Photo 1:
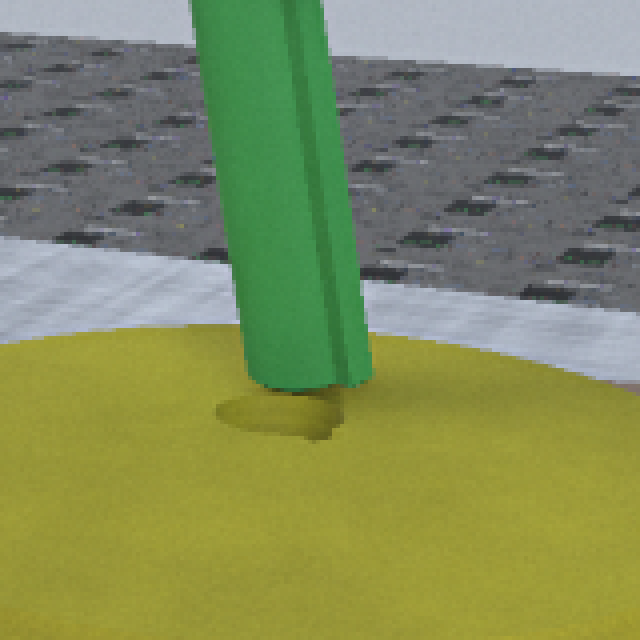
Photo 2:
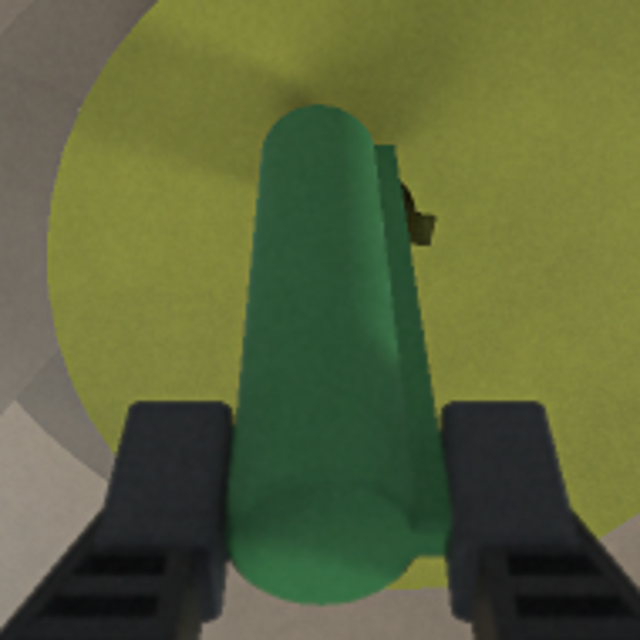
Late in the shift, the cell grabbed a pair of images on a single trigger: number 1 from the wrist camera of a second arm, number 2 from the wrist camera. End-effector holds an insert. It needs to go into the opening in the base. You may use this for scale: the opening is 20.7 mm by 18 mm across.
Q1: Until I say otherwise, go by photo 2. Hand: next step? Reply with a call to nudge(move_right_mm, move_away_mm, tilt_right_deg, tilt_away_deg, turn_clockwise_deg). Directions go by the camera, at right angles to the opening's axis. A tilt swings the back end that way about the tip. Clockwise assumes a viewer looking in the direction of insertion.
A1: nudge(4.8, 12.0, 3, -11, 9)
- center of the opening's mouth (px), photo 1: (280, 413)
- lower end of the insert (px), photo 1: (307, 368)
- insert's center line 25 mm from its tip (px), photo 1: (283, 205)
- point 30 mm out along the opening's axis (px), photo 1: (285, 202)
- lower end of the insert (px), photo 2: (318, 157)
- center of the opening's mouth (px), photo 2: (360, 221)
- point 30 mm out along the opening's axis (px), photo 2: (375, 295)
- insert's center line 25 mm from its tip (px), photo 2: (319, 243)
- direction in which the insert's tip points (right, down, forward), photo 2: [-0.02, -0.59, 0.80]
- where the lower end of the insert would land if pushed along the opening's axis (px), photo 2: (318, 152)
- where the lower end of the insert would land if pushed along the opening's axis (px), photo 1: (306, 387)
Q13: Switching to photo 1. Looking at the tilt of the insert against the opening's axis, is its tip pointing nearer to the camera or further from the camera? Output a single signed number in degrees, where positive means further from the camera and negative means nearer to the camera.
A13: 6.6
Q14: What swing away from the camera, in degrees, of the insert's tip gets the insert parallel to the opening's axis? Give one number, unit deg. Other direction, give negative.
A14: -6.6
